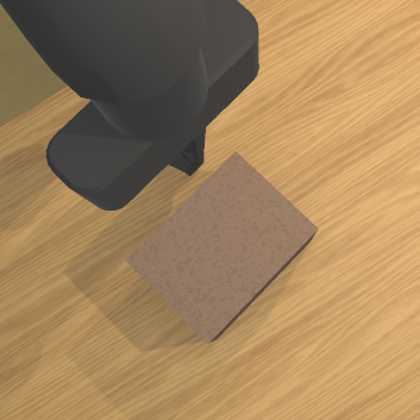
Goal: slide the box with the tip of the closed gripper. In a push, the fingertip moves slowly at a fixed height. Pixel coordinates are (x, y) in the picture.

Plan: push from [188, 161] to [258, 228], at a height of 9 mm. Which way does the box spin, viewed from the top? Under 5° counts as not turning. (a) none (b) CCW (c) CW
c
